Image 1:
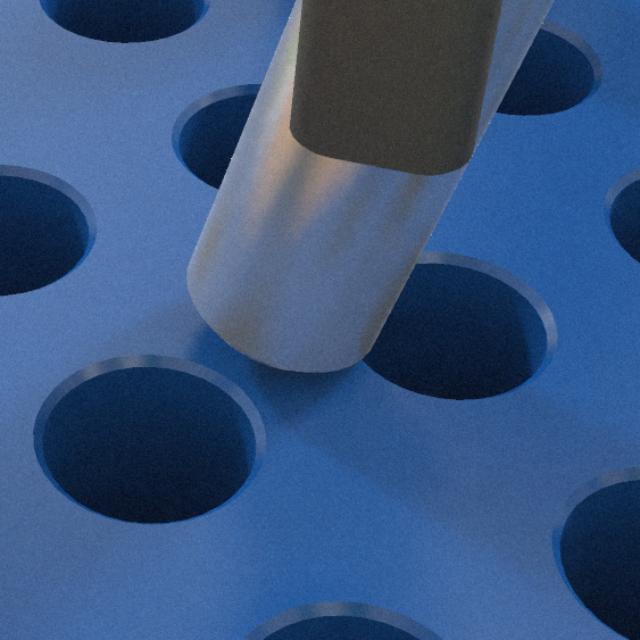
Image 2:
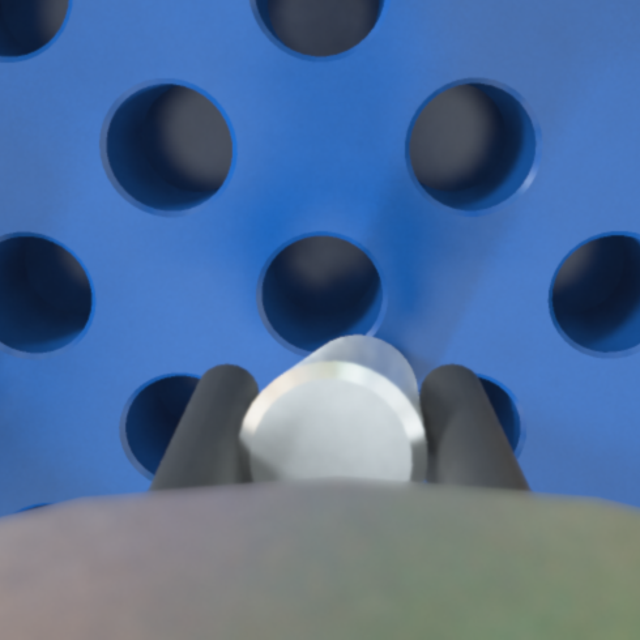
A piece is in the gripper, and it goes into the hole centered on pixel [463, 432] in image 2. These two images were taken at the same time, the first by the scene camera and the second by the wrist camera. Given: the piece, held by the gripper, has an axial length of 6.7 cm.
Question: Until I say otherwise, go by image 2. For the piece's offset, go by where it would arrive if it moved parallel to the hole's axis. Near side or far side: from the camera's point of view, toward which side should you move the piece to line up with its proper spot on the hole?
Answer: Far side
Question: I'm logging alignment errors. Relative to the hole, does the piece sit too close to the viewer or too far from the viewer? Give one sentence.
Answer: It sits too close to the viewer.
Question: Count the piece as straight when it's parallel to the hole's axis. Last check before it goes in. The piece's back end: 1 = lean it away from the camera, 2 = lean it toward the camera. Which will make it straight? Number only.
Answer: 1
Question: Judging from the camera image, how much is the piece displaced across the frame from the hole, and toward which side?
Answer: 19.7 mm toward the left
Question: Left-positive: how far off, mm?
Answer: 19.7 mm
